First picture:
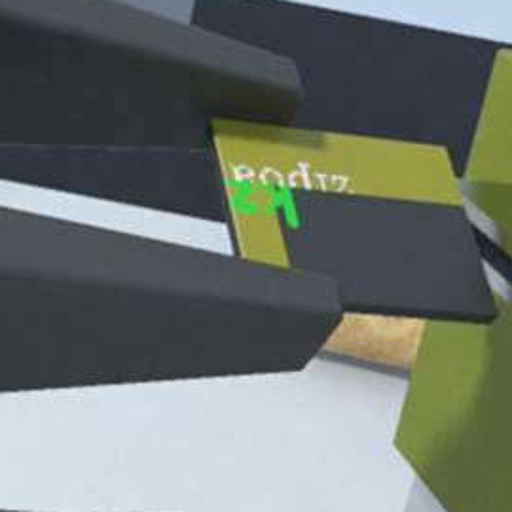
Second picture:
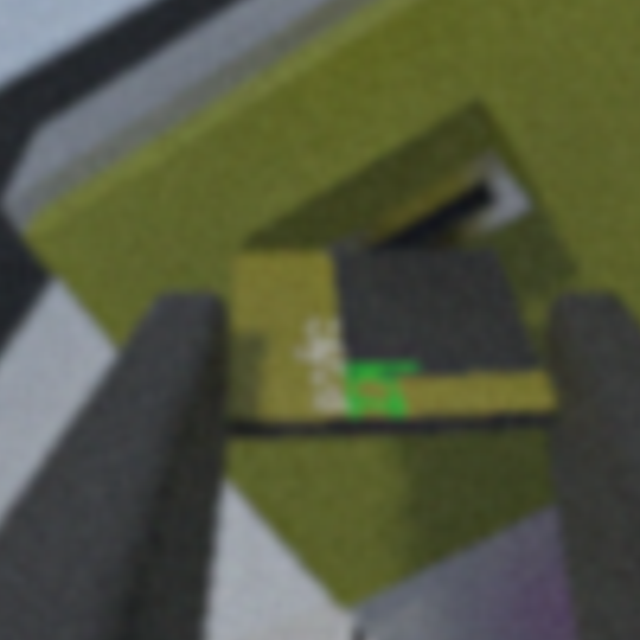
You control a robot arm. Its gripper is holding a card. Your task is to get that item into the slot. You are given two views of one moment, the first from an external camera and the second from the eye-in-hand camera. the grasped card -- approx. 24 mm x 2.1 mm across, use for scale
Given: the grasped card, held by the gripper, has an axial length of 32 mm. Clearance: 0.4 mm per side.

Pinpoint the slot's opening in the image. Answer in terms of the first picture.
(484, 247)
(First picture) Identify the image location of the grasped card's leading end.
(468, 233)
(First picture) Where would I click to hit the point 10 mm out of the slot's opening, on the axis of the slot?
(407, 239)
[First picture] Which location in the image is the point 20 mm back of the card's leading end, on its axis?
(320, 218)
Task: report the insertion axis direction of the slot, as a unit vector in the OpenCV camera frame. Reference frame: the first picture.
[0.96, 0.10, 0.25]
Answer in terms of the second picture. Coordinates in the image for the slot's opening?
(379, 256)
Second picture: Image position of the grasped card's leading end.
(365, 261)
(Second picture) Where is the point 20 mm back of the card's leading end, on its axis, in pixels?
(381, 354)
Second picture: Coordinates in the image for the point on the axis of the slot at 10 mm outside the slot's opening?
(381, 307)
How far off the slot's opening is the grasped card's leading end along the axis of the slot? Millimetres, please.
2.1 mm
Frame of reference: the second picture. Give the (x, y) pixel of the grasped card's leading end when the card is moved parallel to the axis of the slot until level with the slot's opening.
(365, 251)
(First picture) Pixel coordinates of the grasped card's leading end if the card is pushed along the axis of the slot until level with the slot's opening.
(483, 235)
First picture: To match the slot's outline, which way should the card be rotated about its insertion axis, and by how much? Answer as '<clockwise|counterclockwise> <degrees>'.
counterclockwise 33
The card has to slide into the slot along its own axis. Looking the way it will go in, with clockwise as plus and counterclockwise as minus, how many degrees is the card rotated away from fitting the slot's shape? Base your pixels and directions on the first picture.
+33°
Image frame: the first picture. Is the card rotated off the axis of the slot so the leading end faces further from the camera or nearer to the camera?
further
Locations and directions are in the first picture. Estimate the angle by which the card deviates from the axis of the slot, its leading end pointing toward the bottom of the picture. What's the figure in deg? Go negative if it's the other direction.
0
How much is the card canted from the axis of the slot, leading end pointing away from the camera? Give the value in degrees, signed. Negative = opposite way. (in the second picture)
5
